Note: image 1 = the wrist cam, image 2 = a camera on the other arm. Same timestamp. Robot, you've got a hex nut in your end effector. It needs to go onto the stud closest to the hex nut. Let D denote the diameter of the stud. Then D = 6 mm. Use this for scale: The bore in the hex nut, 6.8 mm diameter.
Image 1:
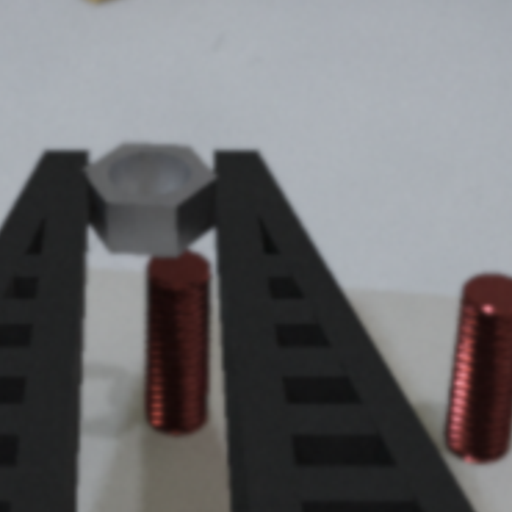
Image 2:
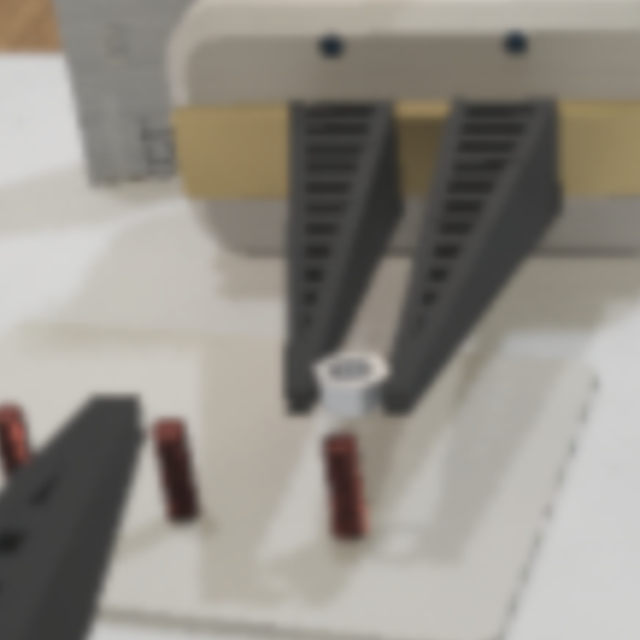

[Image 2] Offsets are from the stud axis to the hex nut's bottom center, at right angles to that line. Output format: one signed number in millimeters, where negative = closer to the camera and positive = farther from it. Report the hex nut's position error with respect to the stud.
1.5
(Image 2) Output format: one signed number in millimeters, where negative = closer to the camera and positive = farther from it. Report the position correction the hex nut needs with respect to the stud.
-1.5
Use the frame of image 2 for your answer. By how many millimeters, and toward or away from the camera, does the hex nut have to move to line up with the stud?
1.5 mm toward the camera.
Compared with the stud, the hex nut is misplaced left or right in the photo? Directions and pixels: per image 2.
Right
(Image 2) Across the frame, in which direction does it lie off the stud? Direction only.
right
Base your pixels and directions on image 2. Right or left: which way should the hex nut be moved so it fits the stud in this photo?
left
